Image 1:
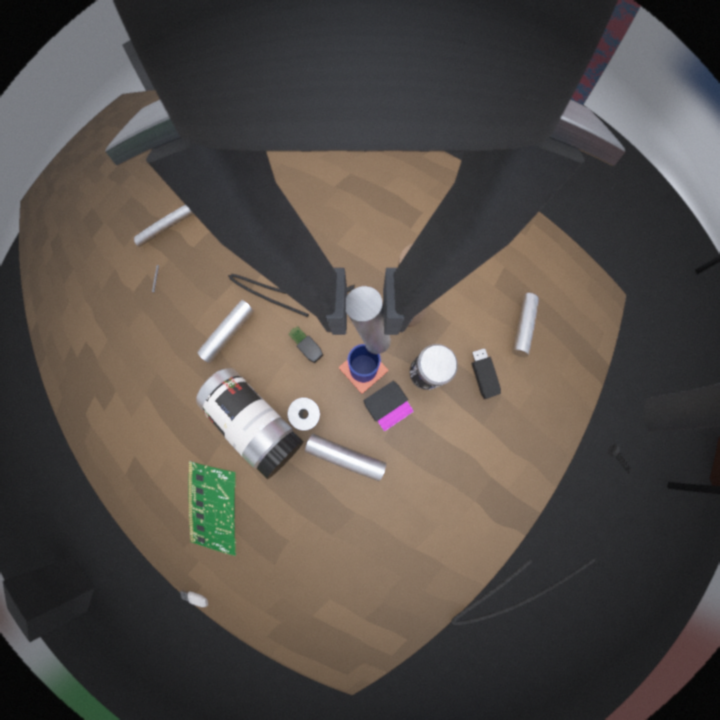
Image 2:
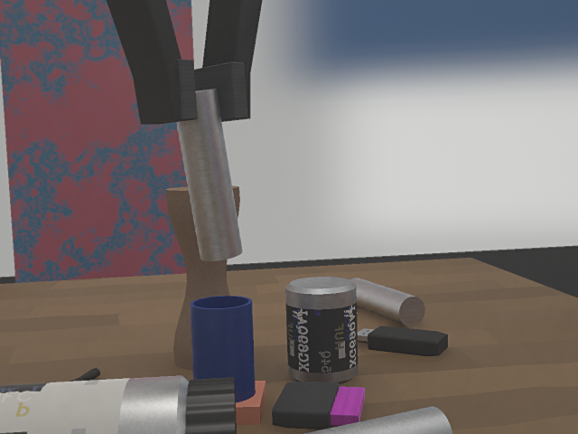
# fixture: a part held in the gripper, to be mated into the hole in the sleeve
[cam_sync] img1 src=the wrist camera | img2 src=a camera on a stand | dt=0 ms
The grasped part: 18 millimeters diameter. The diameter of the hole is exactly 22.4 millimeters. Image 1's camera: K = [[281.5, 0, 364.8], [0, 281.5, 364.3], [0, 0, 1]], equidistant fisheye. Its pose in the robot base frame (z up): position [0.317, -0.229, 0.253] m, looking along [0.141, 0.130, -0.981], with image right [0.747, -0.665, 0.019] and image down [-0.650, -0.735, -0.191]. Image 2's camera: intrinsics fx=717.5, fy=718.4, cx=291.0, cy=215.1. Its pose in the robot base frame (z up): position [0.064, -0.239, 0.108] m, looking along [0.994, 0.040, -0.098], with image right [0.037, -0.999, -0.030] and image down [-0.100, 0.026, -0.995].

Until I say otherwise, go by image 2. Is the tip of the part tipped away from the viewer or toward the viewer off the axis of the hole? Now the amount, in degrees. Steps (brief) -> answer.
If it were straight, the part would be seen about 81° from end-on
It's seen about 75° from end-on
Its tail end leans 81 - 75 = 6° toward the viewer, so its tip points away from the viewer
=> away, 6°
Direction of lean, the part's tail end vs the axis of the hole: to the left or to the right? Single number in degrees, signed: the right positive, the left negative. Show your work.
Tip at (221,254)
50 mm back along its center line: (201,137)
If it were straight, that would be at (216,135)
The difference has a component of 15.0 px to the left
At about 2.45 px/mm, that's 15.0 / 2.45 = 6.1 mm
Its tail end leans asin(6.1 / 50) = 7° that way, so its tip points to the right
=> -7
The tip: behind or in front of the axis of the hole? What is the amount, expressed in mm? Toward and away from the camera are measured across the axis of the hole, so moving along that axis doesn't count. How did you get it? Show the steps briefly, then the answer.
Image 2: tip at (221,254), hole at (221,302)
Image 1: tip at (377,341), hole at (364,359)
Let g be the gap along the axis, d the offset away from image 2's camera, and s the offset to the right in image 2
s ≈ 0.9 mm
In image 2 it looks 19.8 mm out along the axis: 0.98 g + 0.21 d = 19.8
In image 1 it looks 13.6 mm out along the axis: 0.21 g + 0.79 d - 0.58 s = 13.6
Solving: g = 17.4 mm, d = 13.3 mm
=> behind, 13.3 mm
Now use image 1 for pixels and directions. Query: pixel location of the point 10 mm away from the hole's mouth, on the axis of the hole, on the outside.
(364,357)
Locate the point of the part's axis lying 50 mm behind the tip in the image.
(368,316)
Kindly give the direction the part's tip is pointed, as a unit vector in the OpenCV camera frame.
[0.14, 0.19, 0.97]
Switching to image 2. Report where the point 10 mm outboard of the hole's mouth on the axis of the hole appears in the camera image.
(220,277)
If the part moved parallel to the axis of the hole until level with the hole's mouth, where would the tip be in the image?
(223,295)
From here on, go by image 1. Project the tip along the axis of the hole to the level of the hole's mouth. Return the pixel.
(376,347)
